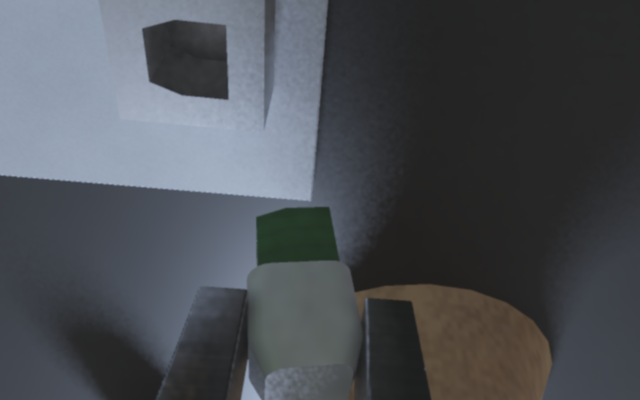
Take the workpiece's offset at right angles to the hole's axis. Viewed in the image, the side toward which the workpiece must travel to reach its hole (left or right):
Left
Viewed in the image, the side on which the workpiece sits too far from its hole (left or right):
Right
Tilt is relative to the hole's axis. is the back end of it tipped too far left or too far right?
right
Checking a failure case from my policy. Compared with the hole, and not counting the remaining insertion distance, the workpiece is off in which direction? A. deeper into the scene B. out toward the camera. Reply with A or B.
A
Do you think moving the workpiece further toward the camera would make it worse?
No
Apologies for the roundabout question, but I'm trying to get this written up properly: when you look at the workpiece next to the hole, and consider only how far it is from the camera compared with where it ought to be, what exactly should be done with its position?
Move it closer to the camera
